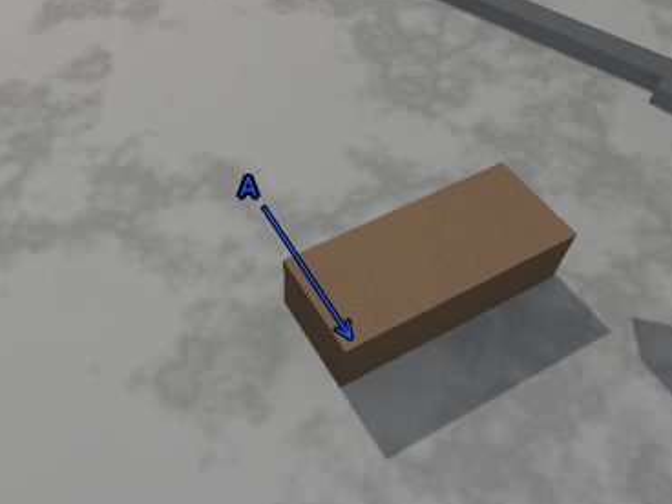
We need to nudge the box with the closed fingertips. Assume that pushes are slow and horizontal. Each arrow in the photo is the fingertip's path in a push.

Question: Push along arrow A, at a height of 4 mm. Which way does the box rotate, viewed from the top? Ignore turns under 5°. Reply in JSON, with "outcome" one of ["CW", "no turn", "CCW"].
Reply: {"outcome": "CCW"}

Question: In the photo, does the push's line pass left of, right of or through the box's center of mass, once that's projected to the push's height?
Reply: Left of it

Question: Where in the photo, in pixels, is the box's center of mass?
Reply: [425, 269]

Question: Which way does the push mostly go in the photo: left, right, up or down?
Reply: down

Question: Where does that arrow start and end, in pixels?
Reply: From [264, 207] to [350, 337]
